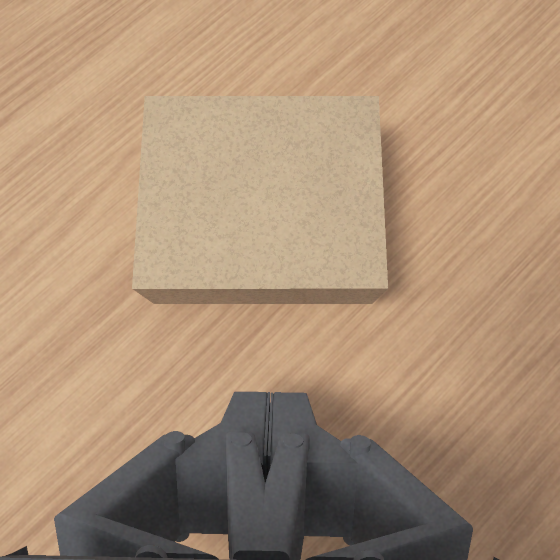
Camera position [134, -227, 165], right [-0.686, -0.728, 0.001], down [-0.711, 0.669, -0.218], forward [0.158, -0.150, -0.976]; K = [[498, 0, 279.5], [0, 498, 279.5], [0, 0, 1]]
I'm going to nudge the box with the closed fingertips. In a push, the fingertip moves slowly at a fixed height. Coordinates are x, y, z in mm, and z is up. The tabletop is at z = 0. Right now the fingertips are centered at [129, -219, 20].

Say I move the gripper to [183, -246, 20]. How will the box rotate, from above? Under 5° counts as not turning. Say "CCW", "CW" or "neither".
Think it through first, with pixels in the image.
The push goes from [269, 424] to [213, 227].
In the image, it goes mostly up.
The center of mass is at [262, 203]. Projected to the push's height, it's at [261, 194].
The push's line passes left of the center of mass.
Pushing up, left of the center of mass, turns it clockwise.
Answer: CW

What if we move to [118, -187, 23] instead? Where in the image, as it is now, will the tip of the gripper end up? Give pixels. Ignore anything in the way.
[210, 545]
